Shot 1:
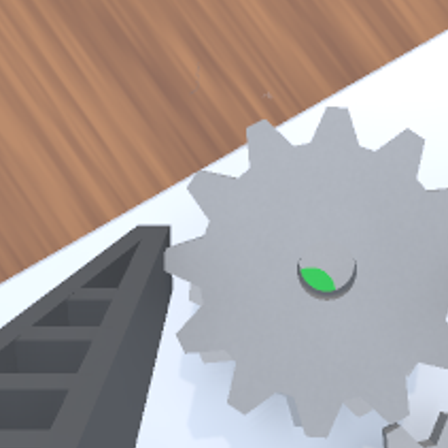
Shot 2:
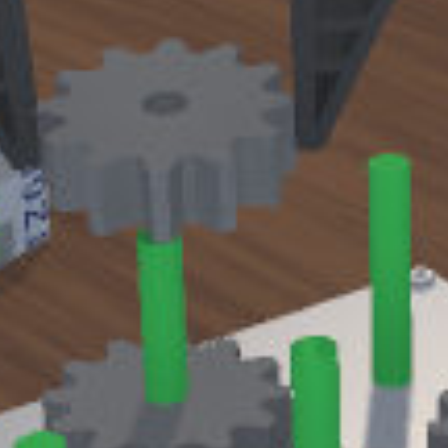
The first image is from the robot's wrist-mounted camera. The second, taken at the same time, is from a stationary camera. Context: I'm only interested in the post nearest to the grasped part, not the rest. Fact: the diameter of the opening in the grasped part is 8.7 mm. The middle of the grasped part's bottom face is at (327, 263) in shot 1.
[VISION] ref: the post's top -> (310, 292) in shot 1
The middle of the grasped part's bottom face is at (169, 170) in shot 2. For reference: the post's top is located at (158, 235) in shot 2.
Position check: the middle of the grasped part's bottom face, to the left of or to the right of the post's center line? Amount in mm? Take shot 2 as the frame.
2.6 mm right
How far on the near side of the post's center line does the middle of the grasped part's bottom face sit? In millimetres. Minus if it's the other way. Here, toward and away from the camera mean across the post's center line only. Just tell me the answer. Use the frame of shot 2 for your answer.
-4.0
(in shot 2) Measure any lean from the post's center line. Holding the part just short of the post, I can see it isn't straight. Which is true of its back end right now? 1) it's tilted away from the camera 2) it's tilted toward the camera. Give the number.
2
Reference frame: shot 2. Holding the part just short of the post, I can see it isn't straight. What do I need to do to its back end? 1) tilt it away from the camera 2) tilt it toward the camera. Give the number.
1
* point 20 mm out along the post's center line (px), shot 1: (310, 286)
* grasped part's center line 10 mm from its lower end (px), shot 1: (327, 267)
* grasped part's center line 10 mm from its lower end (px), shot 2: (166, 124)
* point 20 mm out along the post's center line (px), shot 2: (154, 137)
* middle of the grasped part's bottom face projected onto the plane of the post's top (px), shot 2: (172, 224)
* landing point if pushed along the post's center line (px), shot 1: (326, 268)
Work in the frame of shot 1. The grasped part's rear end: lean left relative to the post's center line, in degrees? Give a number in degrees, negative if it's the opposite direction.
1
